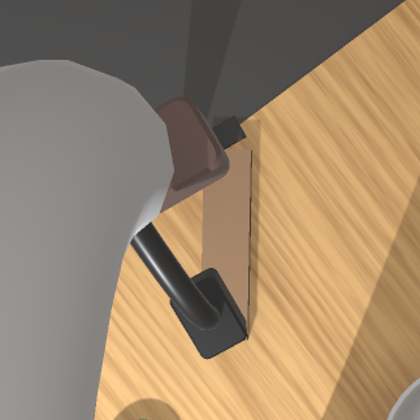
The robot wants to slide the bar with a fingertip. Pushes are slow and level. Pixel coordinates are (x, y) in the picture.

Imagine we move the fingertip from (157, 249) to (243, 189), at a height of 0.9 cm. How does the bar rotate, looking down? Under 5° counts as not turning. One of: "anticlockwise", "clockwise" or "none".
clockwise

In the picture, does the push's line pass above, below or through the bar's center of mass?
Above it

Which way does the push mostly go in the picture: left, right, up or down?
right
